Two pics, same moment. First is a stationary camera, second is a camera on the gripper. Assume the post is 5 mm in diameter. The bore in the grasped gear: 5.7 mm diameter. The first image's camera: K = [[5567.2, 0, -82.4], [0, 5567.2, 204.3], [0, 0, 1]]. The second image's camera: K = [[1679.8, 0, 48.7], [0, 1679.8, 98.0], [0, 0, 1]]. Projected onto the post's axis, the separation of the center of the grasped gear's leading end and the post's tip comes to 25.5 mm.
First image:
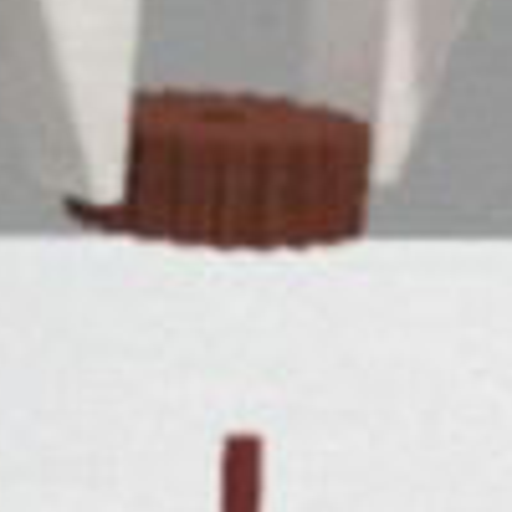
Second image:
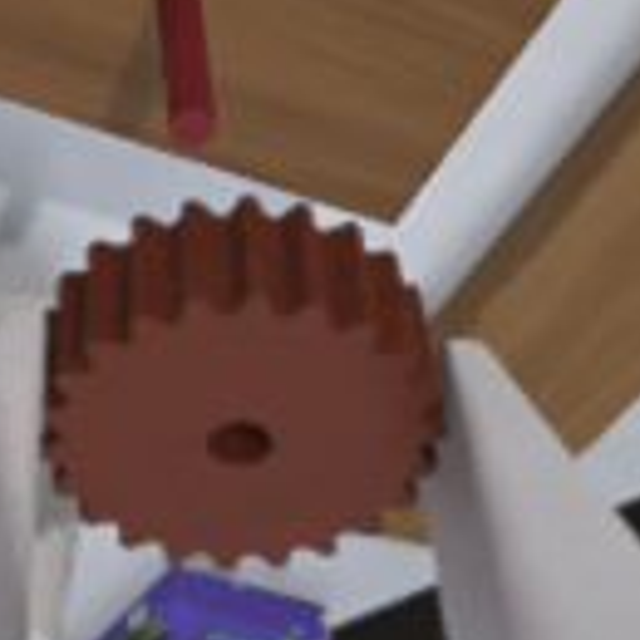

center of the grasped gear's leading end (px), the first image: (213, 221)
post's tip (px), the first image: (243, 438)
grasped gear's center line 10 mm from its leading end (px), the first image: (220, 137)
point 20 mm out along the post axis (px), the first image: (249, 272)
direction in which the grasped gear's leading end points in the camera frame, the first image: [-0.06, 0.98, 0.20]
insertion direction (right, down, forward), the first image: [-0.02, 0.97, 0.22]
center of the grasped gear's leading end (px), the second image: (233, 339)
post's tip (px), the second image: (193, 128)
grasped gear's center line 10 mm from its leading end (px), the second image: (238, 422)
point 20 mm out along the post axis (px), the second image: (208, 262)
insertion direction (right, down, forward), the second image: [0.00, -0.61, 0.79]
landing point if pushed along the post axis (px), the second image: (210, 162)
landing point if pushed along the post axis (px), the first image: (205, 431)
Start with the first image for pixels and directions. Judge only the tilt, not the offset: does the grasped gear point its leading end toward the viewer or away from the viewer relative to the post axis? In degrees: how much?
toward, 1°
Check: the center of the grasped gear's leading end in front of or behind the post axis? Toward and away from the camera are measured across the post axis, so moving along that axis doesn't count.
behind
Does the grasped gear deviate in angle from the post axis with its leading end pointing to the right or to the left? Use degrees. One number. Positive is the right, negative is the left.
-2
